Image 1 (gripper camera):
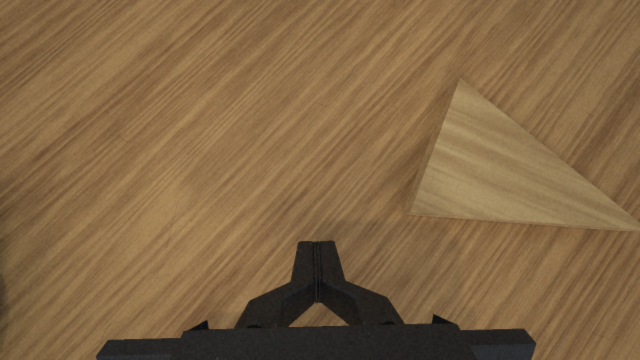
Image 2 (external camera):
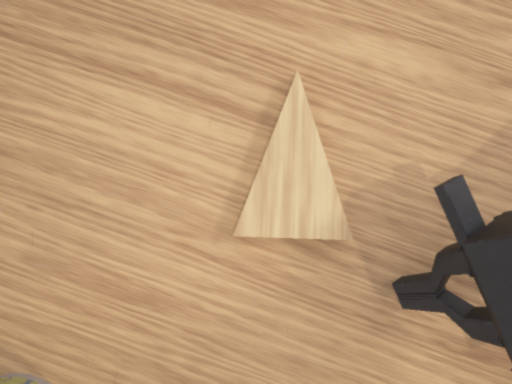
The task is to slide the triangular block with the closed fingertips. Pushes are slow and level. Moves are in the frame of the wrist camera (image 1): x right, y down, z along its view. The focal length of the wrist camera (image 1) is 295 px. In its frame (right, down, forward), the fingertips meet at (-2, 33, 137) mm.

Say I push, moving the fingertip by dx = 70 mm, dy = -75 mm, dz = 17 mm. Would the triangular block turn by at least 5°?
Yes.

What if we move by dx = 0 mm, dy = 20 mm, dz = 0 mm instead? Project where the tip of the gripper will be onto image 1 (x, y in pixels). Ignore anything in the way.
(316, 294)

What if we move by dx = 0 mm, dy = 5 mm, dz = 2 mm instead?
(316, 261)
